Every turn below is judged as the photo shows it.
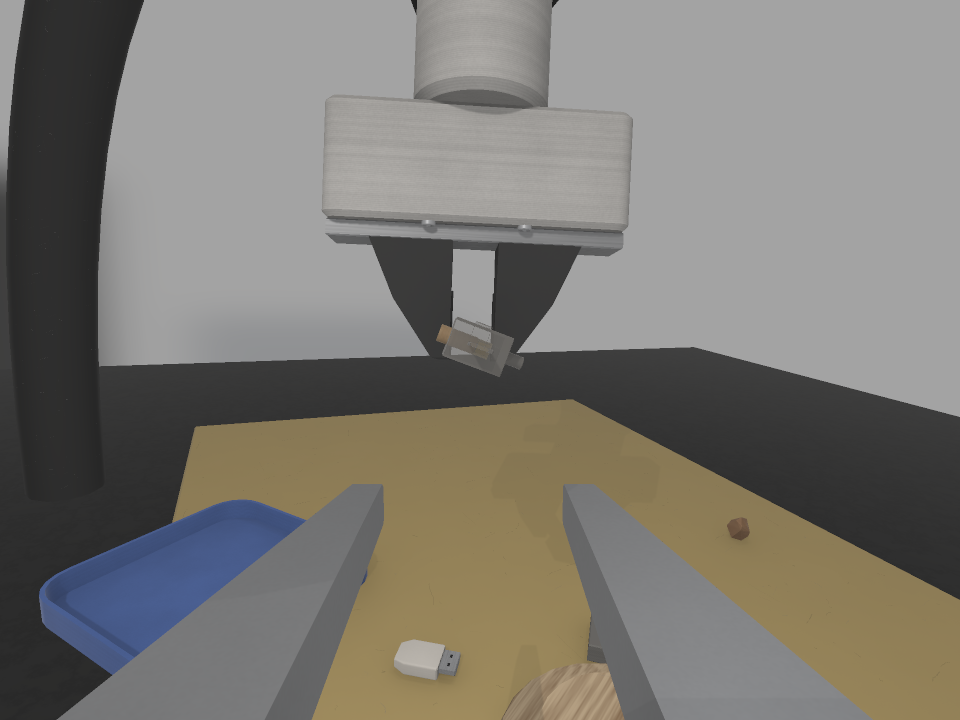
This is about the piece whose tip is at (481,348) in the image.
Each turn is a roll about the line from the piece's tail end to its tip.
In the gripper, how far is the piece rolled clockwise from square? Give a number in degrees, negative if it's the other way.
19
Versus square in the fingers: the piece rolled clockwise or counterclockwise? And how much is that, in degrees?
Clockwise, 19°
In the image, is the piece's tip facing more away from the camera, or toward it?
Toward
